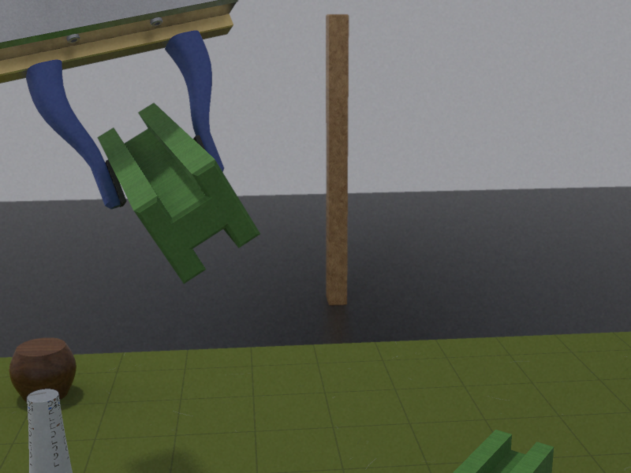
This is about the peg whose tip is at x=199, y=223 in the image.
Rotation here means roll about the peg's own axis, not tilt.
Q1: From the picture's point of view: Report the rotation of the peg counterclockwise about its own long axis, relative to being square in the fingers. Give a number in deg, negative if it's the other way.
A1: 20
